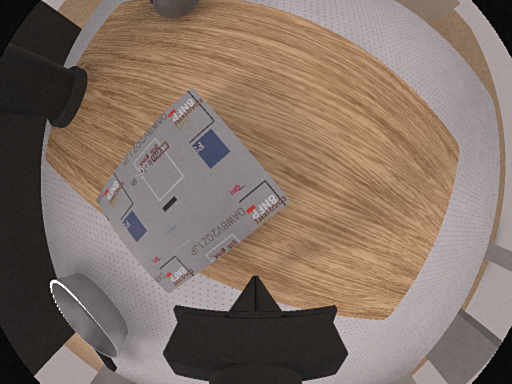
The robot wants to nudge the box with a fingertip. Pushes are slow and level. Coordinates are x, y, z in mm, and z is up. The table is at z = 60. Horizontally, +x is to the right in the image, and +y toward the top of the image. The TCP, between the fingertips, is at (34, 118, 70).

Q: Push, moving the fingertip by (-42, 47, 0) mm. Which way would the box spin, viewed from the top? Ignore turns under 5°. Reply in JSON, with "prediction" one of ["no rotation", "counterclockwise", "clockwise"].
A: {"prediction": "no rotation"}
